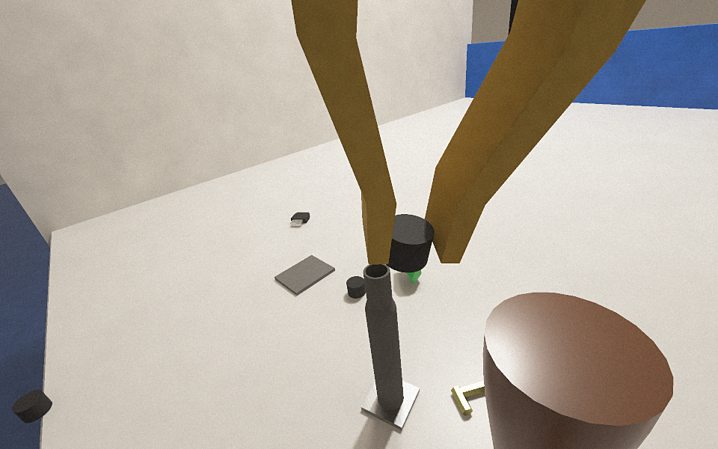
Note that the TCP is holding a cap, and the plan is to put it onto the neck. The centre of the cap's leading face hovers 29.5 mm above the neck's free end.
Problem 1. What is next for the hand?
Swing the cap's upper end 10° left and 7° to the far side, pivoting on its leading end. Move the cap 11.4 mm left and 32.0 mm to the far side. Then push it straight on.

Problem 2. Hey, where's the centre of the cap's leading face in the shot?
(403, 256)

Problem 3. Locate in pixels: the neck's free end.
(376, 270)

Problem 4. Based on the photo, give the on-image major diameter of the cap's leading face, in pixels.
47 px

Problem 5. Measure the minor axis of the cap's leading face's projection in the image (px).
31 px

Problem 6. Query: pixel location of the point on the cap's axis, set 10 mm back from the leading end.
(408, 233)

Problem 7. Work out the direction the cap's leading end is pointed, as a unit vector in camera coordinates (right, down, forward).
[-0.05, 0.80, 0.59]

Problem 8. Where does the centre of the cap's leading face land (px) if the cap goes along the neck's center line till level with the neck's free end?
(407, 318)

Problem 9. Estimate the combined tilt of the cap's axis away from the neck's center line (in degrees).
12°
